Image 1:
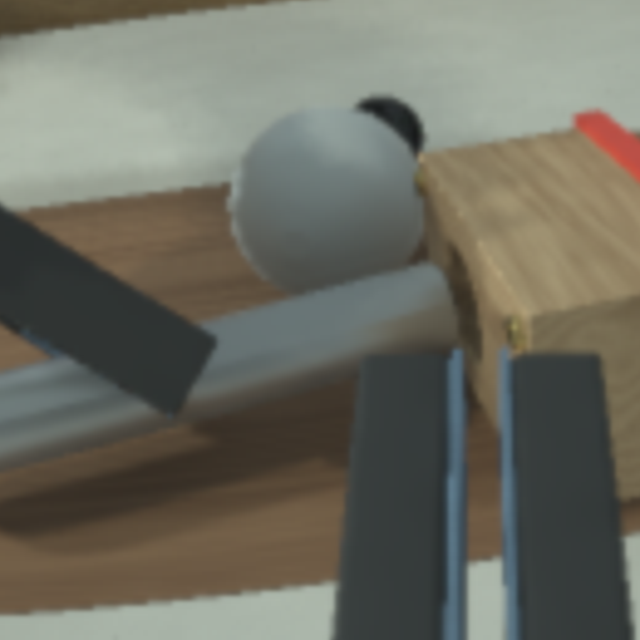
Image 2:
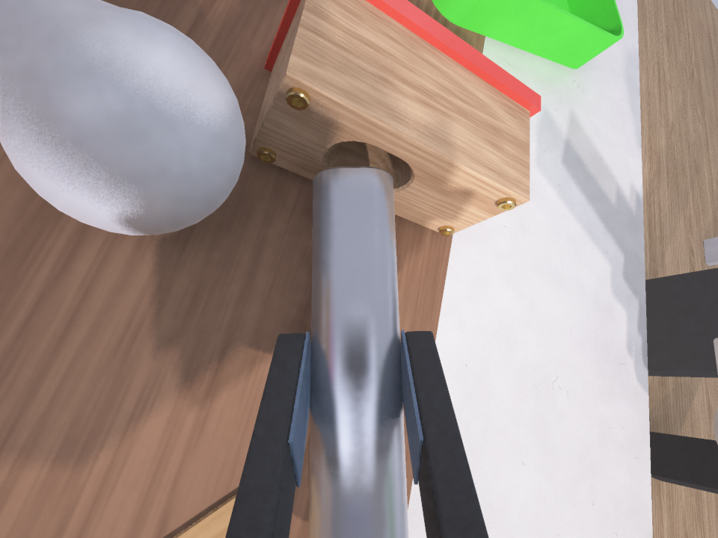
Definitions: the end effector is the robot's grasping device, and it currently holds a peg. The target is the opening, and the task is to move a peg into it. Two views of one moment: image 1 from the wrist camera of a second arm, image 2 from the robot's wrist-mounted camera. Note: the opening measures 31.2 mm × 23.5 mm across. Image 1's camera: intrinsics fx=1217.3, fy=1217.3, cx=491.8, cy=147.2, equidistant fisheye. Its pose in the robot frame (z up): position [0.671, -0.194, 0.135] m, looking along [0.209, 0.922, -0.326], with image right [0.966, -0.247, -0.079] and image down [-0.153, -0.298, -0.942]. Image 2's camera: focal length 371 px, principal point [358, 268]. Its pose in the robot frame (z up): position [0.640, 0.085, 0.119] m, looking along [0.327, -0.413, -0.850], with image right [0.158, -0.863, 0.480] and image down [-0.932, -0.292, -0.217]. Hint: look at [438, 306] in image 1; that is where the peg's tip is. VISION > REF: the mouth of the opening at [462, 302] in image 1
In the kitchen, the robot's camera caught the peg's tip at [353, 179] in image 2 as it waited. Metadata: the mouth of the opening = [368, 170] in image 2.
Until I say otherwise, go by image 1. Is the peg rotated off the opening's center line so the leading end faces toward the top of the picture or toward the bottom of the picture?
Up
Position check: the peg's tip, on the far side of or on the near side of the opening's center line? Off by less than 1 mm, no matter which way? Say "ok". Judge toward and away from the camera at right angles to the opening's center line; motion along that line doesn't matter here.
Far side
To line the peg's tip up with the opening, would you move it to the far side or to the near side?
Near side
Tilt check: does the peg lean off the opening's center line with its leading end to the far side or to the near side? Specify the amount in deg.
Far side, 10 degrees
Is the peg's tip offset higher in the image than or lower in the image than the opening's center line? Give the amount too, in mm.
Higher, 0.2 mm
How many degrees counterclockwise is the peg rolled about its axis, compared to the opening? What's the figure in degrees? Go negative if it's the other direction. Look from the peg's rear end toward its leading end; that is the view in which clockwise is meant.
29
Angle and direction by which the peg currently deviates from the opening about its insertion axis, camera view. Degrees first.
29° counterclockwise
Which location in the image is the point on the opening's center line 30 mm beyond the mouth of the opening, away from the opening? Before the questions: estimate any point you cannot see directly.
[326, 327]
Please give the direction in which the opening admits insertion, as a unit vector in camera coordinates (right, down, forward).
[0.96, -0.16, 0.22]
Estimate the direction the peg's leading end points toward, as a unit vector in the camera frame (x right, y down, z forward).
[0.90, -0.21, 0.39]
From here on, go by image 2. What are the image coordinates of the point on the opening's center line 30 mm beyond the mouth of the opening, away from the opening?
[355, 249]
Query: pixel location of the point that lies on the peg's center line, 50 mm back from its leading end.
[355, 326]
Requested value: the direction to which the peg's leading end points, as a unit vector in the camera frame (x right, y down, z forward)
[-0.02, -0.97, 0.24]
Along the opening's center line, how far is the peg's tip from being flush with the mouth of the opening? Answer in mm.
4.6 mm
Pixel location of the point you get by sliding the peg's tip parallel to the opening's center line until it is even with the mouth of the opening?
[355, 167]
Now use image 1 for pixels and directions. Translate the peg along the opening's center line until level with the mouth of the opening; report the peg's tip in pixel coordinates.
[458, 302]
